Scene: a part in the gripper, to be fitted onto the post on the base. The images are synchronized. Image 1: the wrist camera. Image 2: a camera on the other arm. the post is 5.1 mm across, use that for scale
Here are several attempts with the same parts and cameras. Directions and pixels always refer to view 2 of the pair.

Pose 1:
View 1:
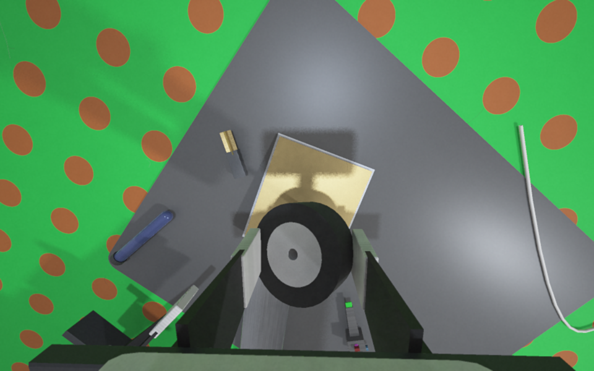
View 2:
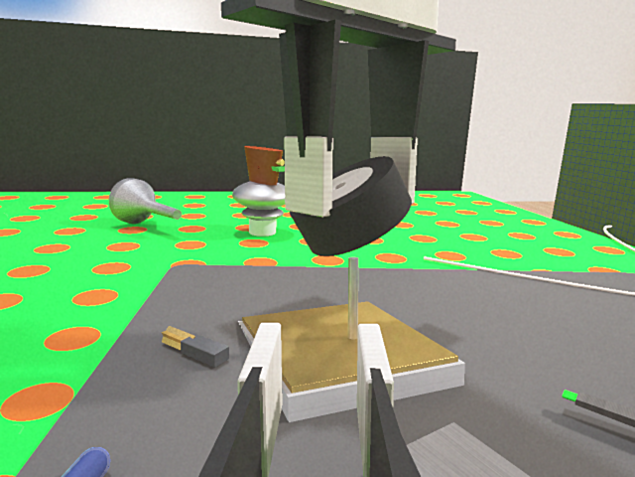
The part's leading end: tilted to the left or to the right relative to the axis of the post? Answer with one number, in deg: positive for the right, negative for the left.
26
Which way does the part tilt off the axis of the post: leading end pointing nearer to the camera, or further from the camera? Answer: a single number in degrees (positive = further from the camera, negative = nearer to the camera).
15
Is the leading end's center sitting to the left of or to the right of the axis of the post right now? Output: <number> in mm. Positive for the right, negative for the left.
3.0
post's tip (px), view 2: (353, 258)

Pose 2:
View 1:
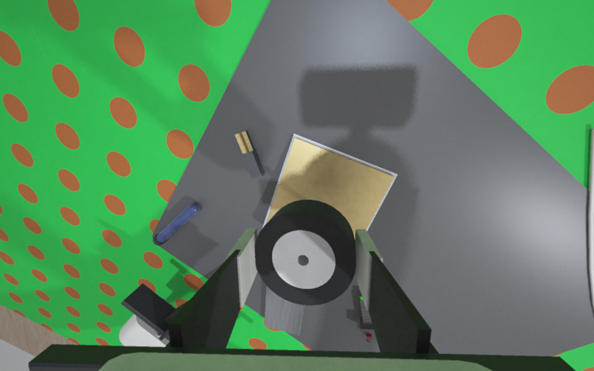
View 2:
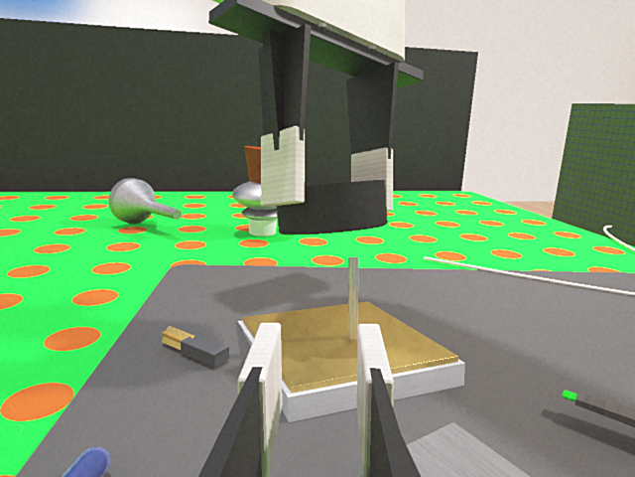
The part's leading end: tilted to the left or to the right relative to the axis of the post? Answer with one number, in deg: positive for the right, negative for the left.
5
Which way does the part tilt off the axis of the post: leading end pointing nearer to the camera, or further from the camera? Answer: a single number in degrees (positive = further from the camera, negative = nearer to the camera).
-4
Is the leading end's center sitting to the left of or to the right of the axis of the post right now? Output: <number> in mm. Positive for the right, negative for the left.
-10.3
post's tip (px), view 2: (353, 258)

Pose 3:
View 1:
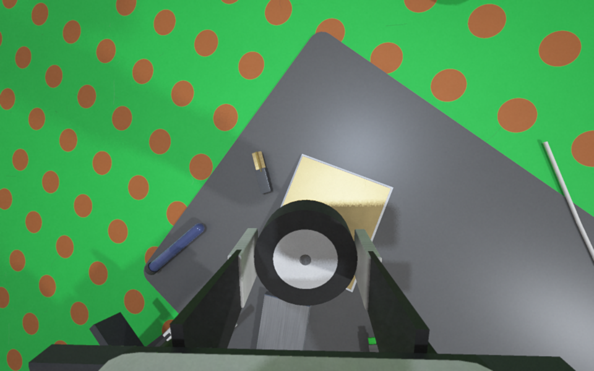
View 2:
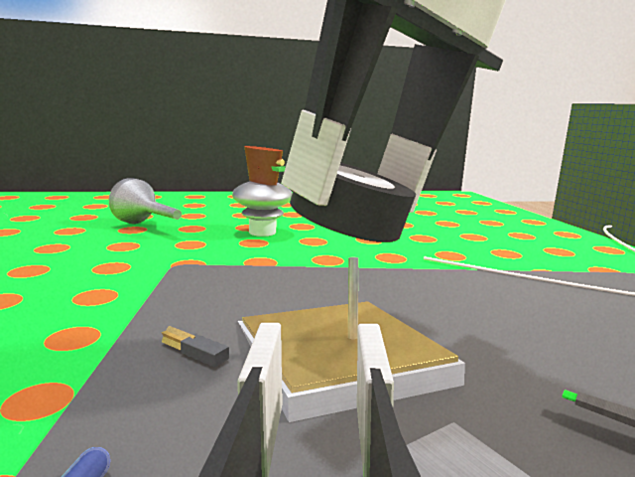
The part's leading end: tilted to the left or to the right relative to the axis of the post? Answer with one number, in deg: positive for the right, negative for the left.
-17
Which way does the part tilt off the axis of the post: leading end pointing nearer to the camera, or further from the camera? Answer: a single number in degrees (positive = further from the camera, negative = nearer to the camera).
6
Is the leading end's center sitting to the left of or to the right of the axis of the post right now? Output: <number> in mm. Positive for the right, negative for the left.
-4.4
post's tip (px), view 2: (353, 258)

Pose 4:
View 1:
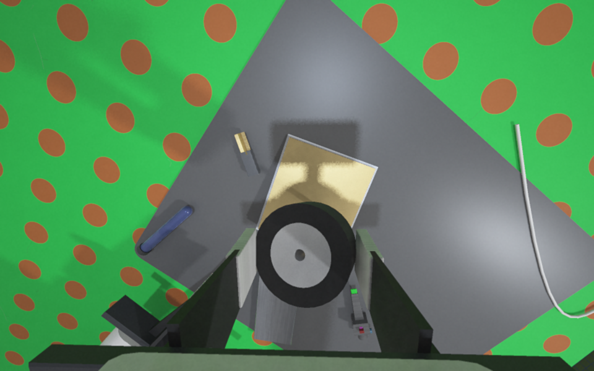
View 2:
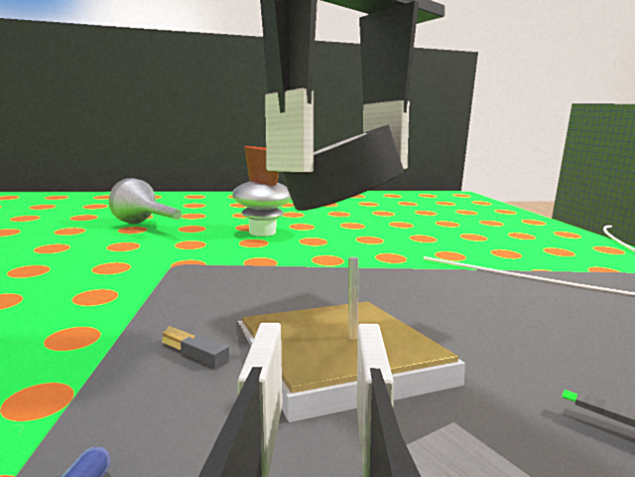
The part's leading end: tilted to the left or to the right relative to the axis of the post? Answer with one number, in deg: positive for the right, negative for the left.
20
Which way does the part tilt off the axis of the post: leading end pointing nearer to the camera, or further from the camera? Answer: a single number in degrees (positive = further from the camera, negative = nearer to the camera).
4
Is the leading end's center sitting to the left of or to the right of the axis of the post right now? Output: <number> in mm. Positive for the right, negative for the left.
-2.6
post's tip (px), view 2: (353, 258)

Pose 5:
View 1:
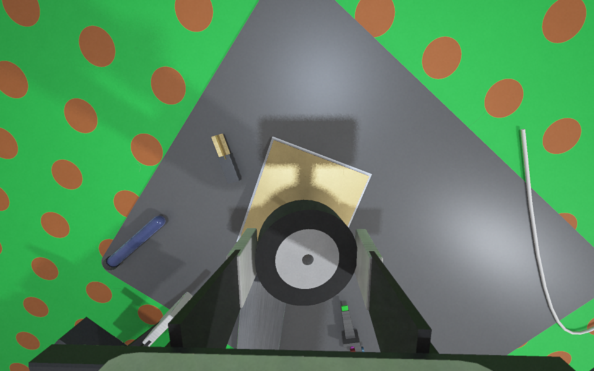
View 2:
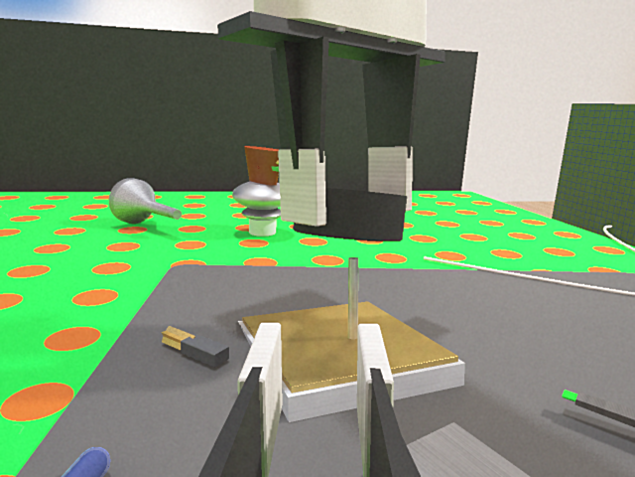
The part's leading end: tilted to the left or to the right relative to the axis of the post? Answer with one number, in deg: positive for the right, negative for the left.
-5
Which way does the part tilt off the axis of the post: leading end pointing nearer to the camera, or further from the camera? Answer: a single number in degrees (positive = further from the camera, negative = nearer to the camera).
-6
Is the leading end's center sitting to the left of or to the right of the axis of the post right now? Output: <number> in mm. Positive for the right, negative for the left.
-3.3
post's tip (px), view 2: (353, 258)
